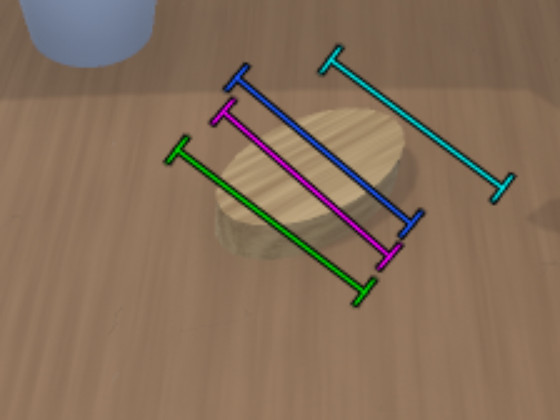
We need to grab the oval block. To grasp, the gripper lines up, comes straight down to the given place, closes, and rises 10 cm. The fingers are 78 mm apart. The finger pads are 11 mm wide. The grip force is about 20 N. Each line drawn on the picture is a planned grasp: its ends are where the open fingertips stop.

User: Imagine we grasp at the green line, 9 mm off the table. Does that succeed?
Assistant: Yes
